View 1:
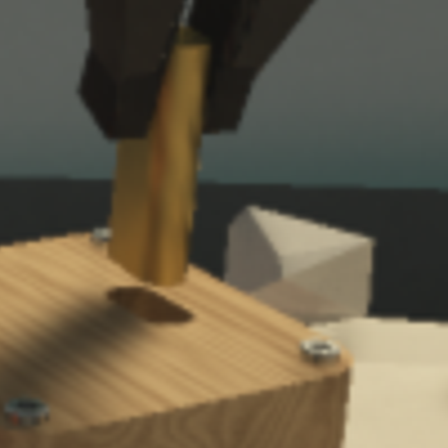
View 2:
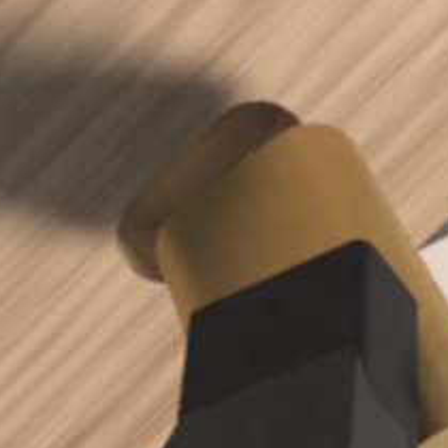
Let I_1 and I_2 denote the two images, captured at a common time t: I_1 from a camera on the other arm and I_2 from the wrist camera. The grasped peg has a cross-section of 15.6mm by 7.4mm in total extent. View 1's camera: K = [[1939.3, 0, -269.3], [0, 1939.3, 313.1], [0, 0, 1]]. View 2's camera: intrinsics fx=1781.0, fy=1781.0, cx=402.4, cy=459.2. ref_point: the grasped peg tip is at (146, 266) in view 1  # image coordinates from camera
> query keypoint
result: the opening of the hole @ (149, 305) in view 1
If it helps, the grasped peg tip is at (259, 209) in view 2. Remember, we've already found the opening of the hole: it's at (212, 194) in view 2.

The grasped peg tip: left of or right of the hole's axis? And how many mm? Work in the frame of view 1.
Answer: 0.8 mm left
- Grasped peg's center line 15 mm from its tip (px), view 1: (156, 165)
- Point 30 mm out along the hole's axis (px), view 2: (322, 437)
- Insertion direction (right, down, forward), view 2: [-0.29, -0.57, 0.77]
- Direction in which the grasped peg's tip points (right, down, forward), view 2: [-0.29, -0.59, 0.75]
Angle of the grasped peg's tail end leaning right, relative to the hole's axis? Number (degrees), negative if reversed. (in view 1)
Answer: 1
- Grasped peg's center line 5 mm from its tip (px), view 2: (277, 246)
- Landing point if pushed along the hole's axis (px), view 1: (143, 298)
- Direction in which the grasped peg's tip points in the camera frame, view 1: [-0.01, 0.93, 0.38]
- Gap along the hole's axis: 4.8 mm
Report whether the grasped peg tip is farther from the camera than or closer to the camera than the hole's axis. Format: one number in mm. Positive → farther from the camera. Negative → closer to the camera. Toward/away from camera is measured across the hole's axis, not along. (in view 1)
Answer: 2.3
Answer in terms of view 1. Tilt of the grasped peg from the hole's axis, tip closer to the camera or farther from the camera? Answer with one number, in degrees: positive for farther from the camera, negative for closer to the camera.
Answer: 0
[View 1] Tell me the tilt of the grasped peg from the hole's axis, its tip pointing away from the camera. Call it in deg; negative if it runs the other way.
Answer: 0
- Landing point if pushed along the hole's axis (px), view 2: (243, 177)
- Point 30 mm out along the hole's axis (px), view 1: (164, 98)
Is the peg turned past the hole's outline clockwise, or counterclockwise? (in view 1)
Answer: clockwise
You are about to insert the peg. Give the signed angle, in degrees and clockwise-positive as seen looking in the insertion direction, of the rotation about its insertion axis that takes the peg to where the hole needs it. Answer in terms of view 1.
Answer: -9°
